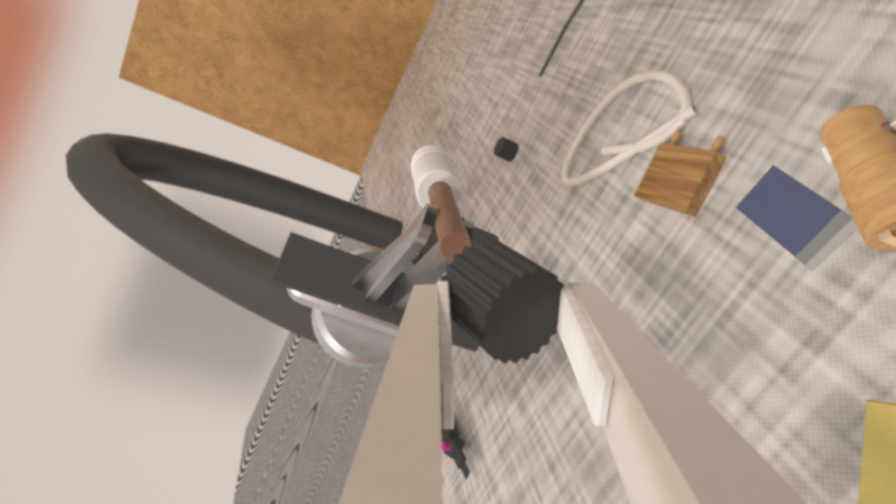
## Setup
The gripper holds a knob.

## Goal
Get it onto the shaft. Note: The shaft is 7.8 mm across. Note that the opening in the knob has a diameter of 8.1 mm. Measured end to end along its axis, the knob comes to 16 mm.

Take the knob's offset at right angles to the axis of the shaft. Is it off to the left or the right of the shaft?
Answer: right
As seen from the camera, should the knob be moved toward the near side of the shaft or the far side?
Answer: far
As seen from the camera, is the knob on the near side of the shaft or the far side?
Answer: near
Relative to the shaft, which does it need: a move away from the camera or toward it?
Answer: away
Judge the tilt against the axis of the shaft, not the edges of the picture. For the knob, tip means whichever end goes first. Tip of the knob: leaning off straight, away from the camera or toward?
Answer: Toward
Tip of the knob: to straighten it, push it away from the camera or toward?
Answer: Away
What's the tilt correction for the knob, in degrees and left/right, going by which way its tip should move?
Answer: 22° right
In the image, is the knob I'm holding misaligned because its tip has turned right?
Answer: No
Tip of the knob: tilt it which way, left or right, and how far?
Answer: 22° to the right
